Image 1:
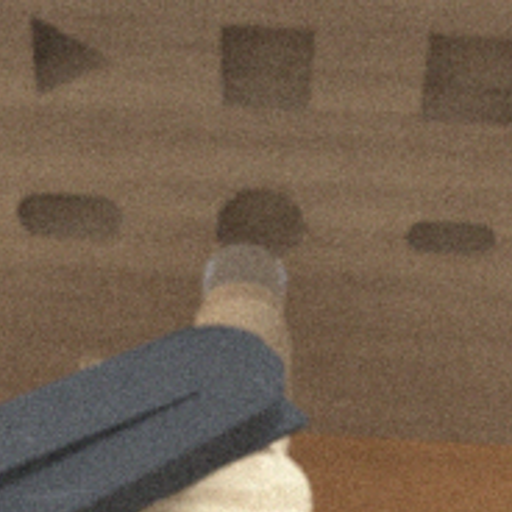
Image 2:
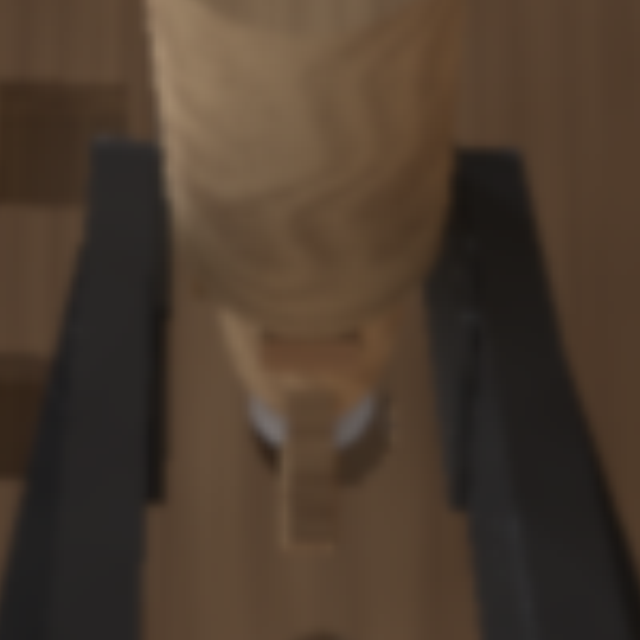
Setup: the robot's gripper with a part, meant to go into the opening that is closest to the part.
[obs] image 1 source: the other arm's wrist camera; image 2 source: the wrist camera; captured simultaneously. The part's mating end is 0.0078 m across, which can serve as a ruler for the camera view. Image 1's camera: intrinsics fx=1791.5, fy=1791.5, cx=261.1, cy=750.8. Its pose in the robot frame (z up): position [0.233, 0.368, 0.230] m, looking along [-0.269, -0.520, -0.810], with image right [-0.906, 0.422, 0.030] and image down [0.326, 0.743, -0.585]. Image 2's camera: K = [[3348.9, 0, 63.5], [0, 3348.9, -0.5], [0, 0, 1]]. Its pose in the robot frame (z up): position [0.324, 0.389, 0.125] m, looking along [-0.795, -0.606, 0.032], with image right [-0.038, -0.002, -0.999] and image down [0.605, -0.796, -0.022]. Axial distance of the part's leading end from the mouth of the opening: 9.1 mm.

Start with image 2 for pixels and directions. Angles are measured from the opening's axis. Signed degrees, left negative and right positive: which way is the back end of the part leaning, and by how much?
-3°
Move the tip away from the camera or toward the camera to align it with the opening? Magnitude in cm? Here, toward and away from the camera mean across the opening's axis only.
away, 0.12 cm
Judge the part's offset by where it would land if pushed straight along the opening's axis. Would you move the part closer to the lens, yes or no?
No
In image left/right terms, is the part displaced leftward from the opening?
Yes
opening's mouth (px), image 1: (260, 227)
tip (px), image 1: (245, 276)
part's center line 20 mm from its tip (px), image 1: (233, 411)
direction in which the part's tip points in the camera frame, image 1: [0.05, -0.78, 0.63]
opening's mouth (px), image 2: (323, 423)
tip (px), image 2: (310, 394)
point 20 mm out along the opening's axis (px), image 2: (340, 320)
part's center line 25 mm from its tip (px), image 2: (309, 252)
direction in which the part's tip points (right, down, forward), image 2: [0.07, 0.42, 0.90]
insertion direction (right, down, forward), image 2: [0.02, 0.42, 0.91]
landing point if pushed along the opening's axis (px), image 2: (304, 438)
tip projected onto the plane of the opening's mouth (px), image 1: (250, 216)
